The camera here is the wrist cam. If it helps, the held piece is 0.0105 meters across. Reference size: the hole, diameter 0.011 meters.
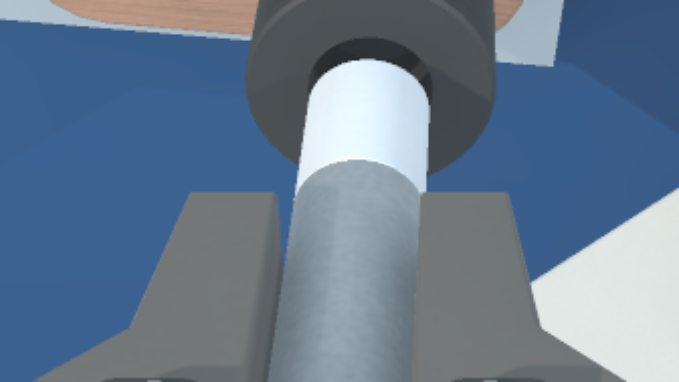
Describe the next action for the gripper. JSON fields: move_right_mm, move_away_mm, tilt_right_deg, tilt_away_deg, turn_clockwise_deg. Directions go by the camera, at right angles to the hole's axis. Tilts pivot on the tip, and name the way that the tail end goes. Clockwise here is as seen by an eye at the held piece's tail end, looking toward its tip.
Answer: {"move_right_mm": 0.0, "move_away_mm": 0.0, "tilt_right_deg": 0, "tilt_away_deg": 0, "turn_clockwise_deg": 0}
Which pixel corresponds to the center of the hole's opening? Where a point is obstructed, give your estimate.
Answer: (370, 89)
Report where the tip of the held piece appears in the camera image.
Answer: (369, 107)
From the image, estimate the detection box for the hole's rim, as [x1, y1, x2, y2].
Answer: [308, 37, 433, 139]
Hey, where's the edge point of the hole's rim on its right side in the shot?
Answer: (432, 94)
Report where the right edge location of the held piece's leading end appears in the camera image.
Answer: (426, 112)
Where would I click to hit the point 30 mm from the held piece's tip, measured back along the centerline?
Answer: (346, 350)
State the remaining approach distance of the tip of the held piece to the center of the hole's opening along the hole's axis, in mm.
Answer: 3 mm
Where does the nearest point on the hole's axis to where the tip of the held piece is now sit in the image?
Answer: (369, 107)
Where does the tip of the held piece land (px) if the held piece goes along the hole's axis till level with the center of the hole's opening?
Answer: (370, 89)
